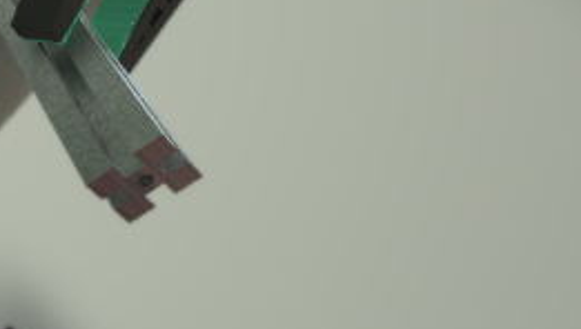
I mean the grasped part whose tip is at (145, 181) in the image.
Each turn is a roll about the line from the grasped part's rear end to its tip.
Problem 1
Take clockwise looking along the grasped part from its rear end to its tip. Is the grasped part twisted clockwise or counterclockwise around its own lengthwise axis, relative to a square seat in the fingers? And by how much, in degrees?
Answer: 5.9 degrees clockwise

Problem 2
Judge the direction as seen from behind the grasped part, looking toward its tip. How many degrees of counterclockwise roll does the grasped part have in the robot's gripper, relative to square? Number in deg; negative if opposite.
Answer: -5.9

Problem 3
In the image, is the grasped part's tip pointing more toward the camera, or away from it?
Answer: Toward
